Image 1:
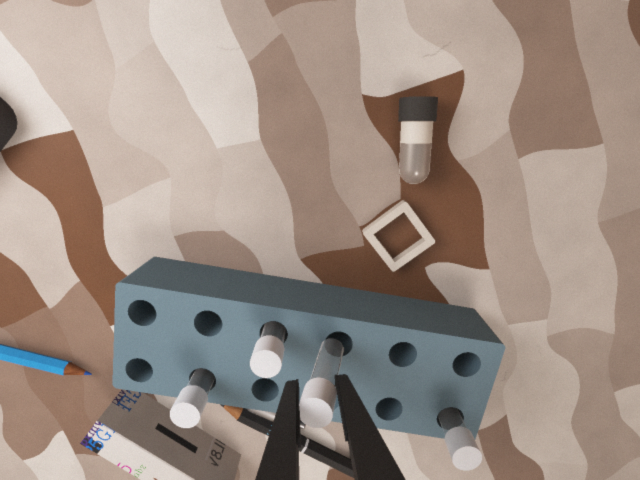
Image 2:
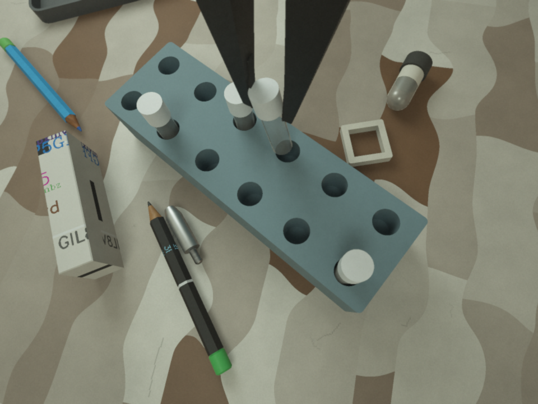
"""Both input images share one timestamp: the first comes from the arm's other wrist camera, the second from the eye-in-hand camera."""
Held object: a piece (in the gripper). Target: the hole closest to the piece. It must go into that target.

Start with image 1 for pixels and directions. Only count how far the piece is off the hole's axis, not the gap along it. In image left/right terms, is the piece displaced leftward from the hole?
Yes
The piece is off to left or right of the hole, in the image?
Left
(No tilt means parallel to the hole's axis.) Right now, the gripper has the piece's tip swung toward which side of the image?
Right
